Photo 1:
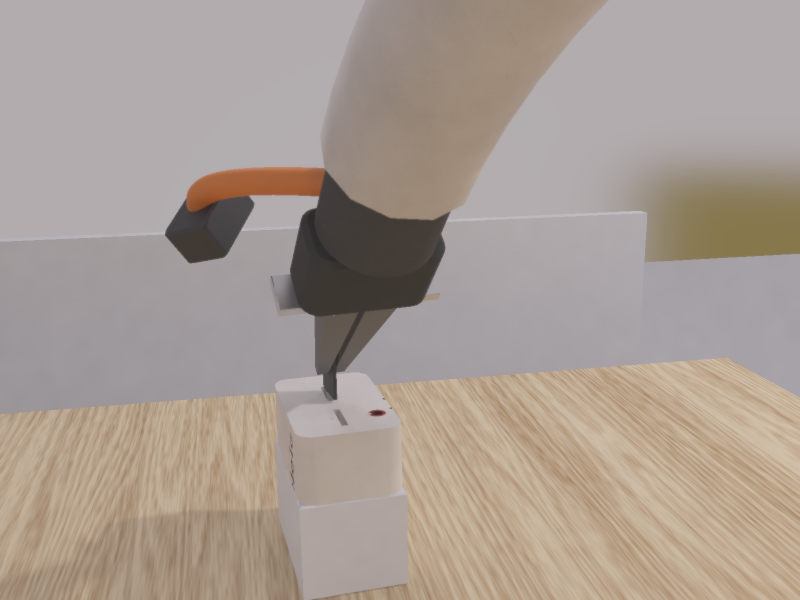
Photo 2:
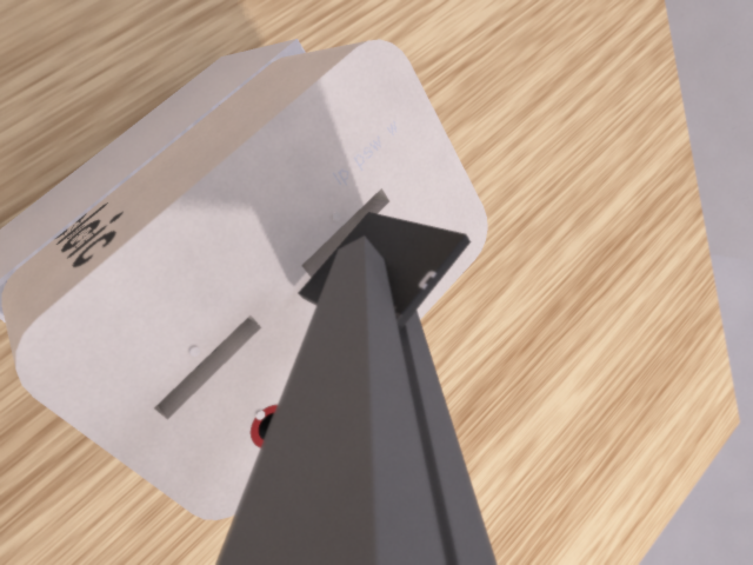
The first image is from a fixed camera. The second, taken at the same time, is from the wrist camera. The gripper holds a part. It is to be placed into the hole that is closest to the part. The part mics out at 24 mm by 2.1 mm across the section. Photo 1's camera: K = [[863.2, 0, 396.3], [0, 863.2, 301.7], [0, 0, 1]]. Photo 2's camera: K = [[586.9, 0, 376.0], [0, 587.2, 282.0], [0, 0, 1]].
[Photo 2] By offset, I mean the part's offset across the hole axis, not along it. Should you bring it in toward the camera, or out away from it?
Out away from it
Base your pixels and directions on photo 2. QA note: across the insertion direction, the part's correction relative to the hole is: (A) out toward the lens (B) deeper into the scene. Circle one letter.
B
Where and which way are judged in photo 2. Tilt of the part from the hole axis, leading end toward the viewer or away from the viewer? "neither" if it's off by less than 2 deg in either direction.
neither
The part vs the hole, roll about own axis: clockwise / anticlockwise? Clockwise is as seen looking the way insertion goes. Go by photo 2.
Anticlockwise
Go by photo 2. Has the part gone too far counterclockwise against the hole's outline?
Yes
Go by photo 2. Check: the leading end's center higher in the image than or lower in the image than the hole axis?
Lower
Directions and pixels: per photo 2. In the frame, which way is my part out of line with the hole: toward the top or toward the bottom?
bottom
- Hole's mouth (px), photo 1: (327, 393)
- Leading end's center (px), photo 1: (330, 393)
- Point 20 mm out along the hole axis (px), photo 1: (326, 363)
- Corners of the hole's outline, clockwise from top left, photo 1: (320, 387), (326, 386), (334, 400), (328, 401)
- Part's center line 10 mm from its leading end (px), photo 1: (329, 378)
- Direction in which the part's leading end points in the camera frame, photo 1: [0.01, 0.97, 0.25]
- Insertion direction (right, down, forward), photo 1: [0.01, 0.97, 0.25]
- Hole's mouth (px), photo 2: (347, 232)
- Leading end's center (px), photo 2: (336, 254)
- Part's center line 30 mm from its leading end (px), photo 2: (422, 285)
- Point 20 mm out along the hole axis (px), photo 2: (400, 248)
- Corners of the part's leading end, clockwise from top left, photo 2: (367, 211), (373, 218), (303, 298), (297, 292)
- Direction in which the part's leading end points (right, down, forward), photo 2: [-0.56, -0.22, 0.80]
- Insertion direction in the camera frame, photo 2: [-0.56, -0.22, 0.80]
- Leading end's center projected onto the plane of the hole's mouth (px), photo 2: (331, 252)
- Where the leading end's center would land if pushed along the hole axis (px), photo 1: (330, 396)
